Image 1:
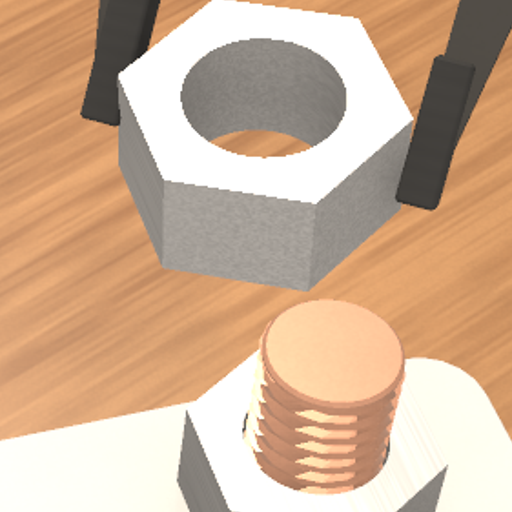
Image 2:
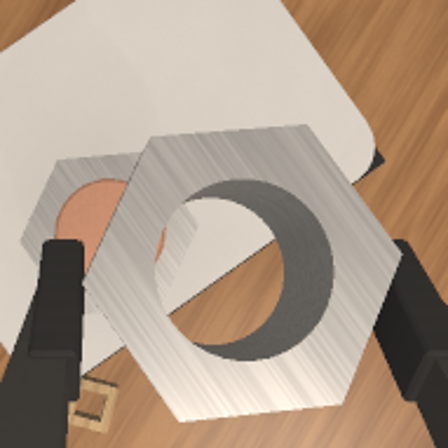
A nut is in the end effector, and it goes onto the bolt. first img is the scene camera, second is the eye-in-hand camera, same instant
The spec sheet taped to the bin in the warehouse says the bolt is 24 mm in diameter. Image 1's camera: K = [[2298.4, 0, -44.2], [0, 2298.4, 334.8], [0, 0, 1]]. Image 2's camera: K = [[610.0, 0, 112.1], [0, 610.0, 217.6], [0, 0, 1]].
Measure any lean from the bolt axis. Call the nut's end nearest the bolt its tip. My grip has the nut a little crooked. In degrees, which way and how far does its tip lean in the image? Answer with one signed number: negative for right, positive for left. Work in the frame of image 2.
3°
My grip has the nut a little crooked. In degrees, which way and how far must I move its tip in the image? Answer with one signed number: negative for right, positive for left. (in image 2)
-3°
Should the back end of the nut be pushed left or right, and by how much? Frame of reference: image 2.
Left, 3°
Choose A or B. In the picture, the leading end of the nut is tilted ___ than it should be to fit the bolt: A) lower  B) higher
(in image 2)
A
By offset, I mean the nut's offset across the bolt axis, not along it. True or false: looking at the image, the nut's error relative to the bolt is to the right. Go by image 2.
True
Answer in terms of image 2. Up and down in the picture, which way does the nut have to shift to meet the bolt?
Up
